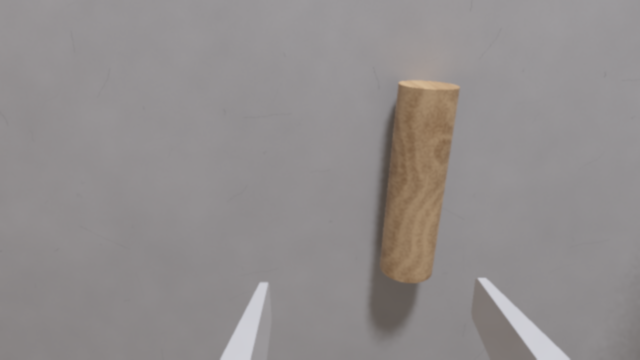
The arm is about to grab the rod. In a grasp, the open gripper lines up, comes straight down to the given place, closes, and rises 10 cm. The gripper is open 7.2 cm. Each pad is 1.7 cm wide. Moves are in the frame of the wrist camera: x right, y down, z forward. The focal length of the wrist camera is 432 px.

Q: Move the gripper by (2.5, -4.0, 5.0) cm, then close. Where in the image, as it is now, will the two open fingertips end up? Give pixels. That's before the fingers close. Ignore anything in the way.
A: (335, 186) and (488, 183)

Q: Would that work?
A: Yes.

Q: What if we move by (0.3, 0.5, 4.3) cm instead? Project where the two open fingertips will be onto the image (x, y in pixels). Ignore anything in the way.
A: (287, 283) and (445, 280)

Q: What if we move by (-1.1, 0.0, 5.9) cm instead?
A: (262, 266) and (408, 263)

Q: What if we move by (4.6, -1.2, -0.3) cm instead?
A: (400, 267) and (607, 262)

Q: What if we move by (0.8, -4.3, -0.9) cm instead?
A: (290, 179) and (505, 174)

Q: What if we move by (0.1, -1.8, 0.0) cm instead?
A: (271, 249) and (474, 245)
